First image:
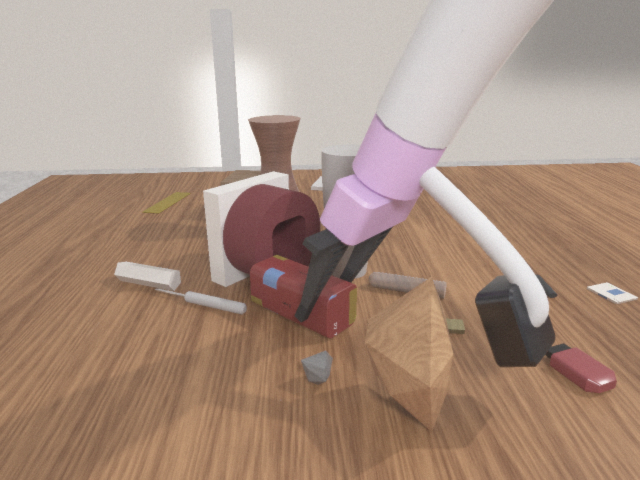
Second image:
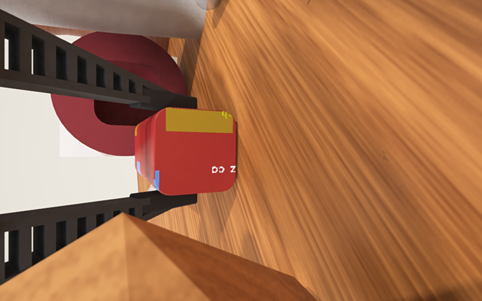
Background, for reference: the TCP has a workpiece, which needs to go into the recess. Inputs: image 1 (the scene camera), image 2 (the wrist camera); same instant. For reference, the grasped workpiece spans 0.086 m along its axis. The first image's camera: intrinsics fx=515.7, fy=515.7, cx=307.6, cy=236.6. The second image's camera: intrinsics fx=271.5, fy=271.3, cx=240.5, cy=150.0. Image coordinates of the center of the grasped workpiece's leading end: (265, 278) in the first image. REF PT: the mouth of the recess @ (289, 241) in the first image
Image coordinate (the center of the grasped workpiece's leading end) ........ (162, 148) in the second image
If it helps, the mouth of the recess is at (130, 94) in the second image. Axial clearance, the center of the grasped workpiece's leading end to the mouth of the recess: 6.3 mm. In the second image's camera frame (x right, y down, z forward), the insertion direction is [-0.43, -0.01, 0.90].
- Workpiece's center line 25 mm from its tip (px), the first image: (286, 287)
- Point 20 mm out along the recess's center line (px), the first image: (306, 247)
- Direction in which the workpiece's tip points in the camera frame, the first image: [-0.74, -0.24, 0.62]
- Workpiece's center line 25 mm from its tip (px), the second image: (169, 149)
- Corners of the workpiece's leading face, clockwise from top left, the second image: (135, 122), (187, 124), (186, 172), (135, 174)
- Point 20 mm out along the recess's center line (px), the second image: (131, 88)
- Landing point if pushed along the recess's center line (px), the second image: (160, 148)
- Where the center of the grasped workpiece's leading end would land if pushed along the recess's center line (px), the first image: (260, 276)

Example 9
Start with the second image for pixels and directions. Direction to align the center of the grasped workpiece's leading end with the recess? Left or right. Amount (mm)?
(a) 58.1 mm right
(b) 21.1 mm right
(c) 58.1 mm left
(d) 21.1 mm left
d

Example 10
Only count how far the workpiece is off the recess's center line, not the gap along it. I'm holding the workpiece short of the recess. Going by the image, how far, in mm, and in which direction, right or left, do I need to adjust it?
21.1 mm, left

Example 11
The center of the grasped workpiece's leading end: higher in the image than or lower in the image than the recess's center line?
Lower

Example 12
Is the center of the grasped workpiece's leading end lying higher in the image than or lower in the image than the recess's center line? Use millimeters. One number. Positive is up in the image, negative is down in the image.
-38.5

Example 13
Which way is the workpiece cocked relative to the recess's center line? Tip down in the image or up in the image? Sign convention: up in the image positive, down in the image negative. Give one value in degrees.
+1

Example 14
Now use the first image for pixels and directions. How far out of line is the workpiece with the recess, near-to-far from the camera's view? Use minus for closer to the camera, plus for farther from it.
-21.5 mm
